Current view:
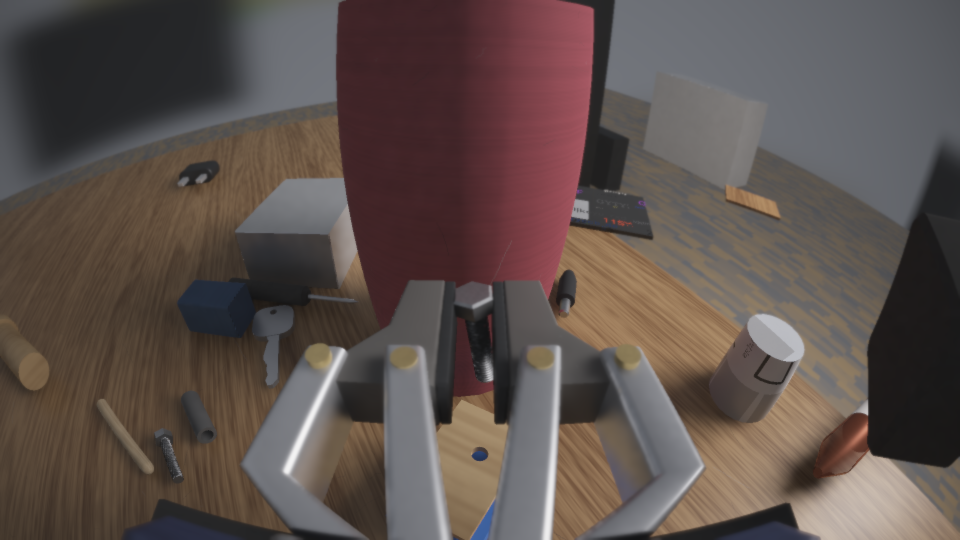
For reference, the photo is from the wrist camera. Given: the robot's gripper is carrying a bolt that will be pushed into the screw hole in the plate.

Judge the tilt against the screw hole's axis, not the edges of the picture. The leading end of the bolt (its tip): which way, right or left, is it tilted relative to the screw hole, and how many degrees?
Right, 9°

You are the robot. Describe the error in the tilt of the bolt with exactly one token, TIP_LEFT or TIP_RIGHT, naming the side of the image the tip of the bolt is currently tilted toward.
TIP_RIGHT

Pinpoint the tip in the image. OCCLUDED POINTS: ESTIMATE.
x=485, y=375

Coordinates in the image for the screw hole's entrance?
x=479, y=453

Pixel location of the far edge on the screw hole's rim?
x=480, y=446

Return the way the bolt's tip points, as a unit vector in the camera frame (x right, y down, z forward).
[0.11, 0.82, 0.56]

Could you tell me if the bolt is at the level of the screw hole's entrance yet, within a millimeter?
no

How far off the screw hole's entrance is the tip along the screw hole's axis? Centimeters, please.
3.83 cm

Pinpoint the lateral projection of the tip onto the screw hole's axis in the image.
x=486, y=375

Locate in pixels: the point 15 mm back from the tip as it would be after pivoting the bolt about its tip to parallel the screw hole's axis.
x=489, y=330

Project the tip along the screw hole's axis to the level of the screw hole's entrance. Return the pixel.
x=479, y=453
